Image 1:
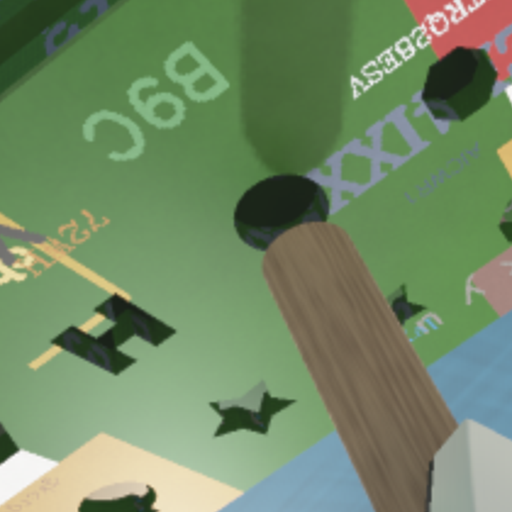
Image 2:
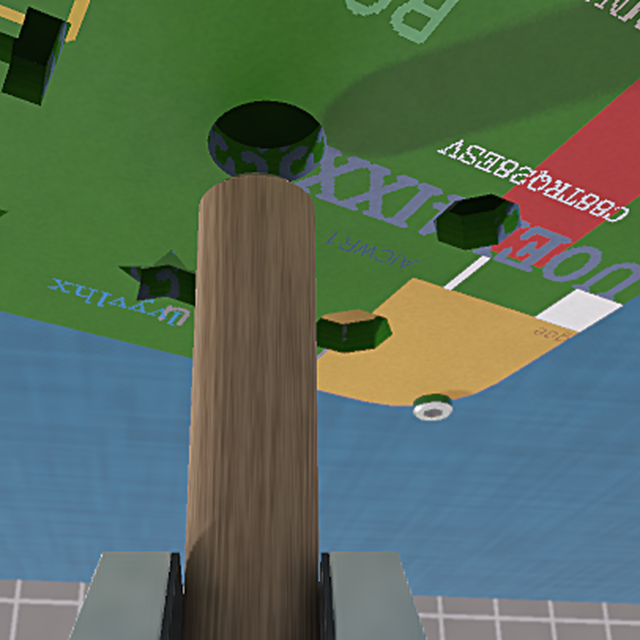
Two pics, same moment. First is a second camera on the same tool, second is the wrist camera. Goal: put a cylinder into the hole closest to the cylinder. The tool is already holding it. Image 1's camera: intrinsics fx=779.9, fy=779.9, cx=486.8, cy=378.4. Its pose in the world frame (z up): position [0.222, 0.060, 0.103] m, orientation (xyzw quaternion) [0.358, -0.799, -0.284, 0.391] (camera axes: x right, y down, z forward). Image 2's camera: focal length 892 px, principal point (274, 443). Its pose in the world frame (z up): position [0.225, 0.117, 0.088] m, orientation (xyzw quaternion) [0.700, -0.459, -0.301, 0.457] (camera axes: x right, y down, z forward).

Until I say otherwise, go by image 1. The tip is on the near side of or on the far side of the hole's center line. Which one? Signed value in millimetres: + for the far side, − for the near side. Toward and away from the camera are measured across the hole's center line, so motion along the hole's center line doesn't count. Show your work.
Image 1: tip at (304, 252), hole at (282, 214)
Image 2: tip at (257, 200), hole at (267, 145)
Let g be the gap along the axis, d the offset away from image 1's camera, and s the offset to the right in image 1
s ≈ 0.6 mm
In image 1 it looks 5.5 mm out along the axis: 0.65 g + 0.76 d = 5.5
In image 2 it looks -1.0 mm across the axis (right is positive): -0.7 d + 0.71 s = -1.0
Solving: g = 6.1 mm, d = 2.0 mm
Answer: 2.0
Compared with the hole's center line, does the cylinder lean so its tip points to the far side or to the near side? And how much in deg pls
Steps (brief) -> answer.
Tip at (304, 252)
30 mm back along its center line: (394, 423)
If it were straight, that would be at (383, 422)
The difference has a component of 6.2 px to the far side
At about 4.71 px/mm, that's 6.2 / 4.71 = 1.3 mm
Its back end leans asin(1.3 / 30) = 2° that way, so its tip points to the near side
Answer: near side, 2°
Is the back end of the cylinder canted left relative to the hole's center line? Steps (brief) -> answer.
Tip at (304, 252)
30 mm back along its center line: (394, 423)
If it were straight, that would be at (383, 422)
The difference has a component of 10.4 px right
At about 8.81 px/mm, that's 10.4 / 8.81 = 1.2 mm
Its back end leans asin(1.2 / 30) = 2° that way, so its tip points left
Answer: no
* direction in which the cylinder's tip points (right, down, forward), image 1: [-0.46, -0.74, 0.49]
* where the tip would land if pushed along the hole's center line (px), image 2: (257, 157)
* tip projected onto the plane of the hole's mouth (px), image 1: (291, 224)
